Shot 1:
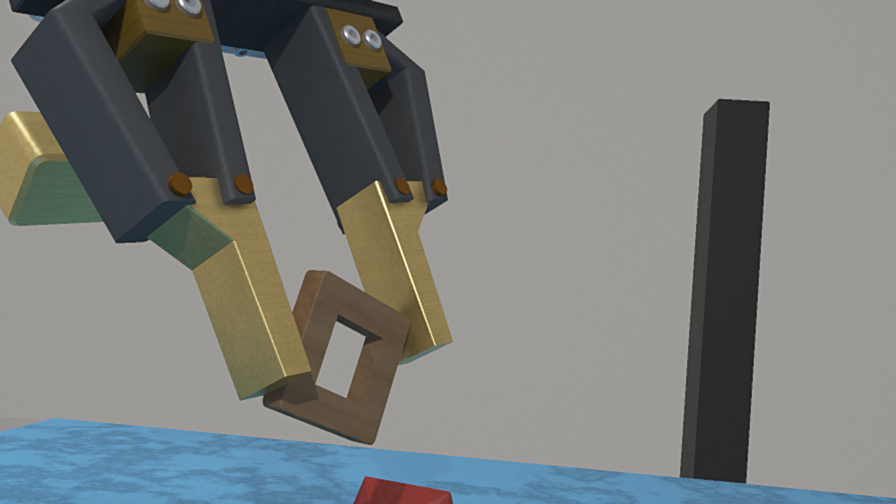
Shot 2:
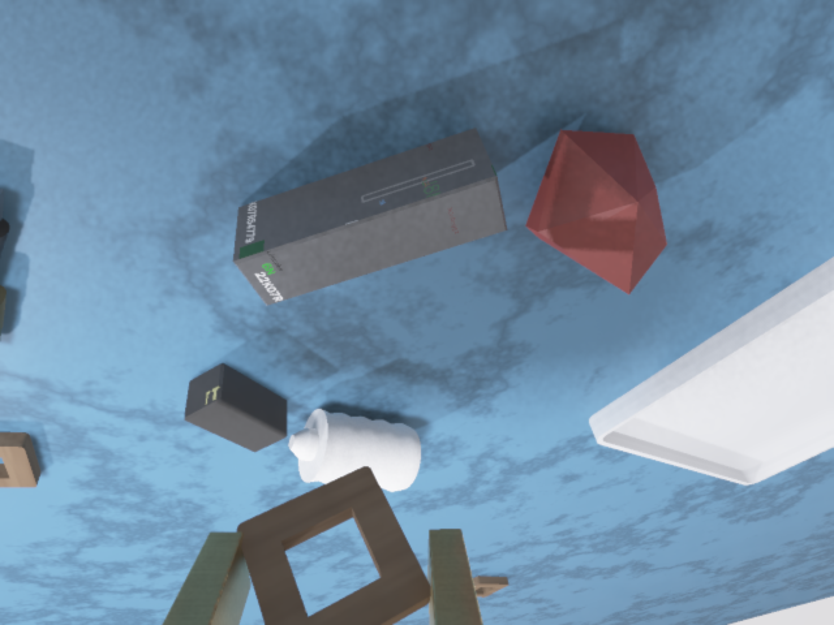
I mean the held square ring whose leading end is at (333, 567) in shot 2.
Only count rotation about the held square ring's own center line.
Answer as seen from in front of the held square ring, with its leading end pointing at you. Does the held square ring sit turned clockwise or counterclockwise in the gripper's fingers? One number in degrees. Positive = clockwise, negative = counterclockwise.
+27
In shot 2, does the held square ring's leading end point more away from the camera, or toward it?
away
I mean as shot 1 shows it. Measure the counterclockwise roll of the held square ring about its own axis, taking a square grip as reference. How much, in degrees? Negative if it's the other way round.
-27
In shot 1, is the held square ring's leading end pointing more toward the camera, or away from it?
toward
